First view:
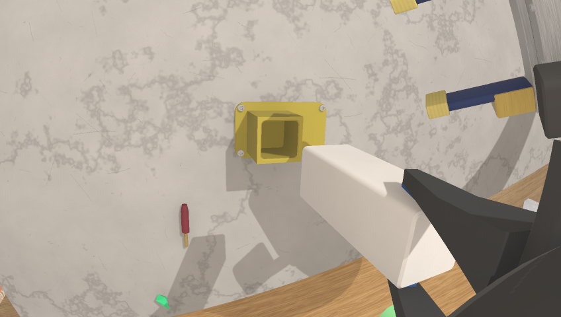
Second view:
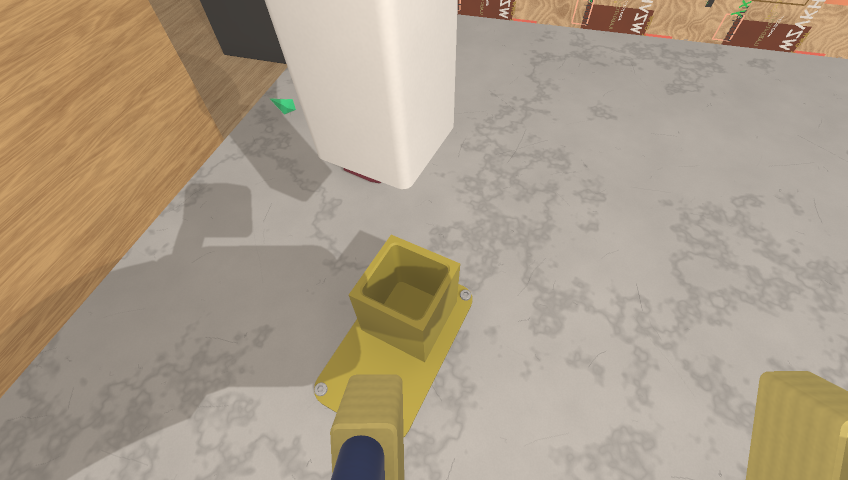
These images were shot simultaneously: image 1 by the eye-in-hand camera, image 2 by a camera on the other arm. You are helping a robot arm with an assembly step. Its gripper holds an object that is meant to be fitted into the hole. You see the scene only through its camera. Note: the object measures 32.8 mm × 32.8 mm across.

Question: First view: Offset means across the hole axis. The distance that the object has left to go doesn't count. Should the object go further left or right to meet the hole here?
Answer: left
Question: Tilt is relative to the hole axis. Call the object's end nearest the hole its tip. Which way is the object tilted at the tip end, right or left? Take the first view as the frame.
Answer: Left
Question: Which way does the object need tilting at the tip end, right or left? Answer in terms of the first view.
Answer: Right
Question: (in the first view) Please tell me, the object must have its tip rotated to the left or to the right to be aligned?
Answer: To the right.
